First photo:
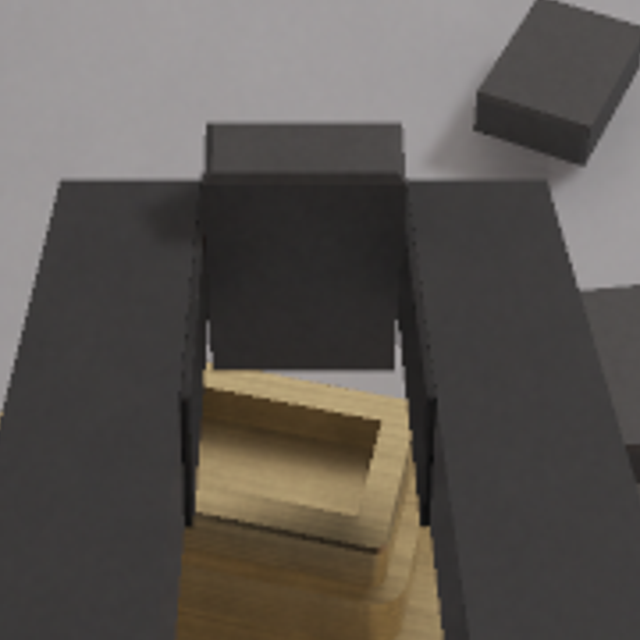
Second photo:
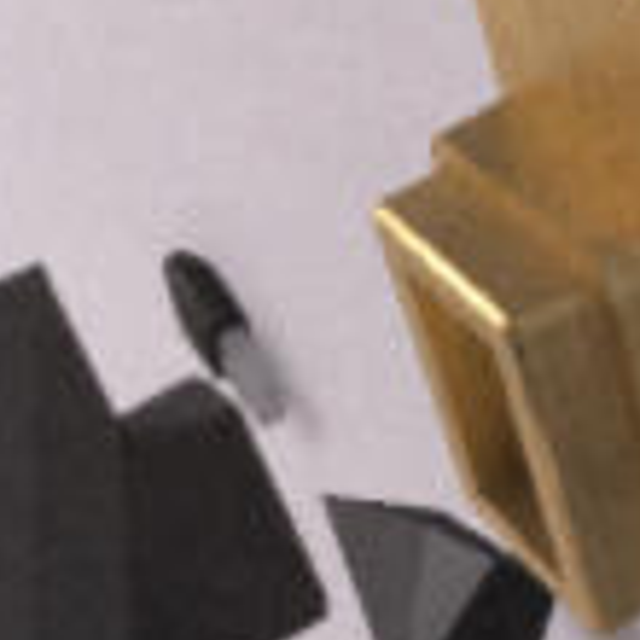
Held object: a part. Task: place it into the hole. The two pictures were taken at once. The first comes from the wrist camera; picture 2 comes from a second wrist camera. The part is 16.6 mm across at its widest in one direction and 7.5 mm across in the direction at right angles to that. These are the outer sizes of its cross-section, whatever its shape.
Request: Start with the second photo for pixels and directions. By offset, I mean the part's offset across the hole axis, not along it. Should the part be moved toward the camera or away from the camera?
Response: away from the camera

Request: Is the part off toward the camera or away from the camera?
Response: toward the camera

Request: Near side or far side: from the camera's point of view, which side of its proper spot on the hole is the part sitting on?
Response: Near side

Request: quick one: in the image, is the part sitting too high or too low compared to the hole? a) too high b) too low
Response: a
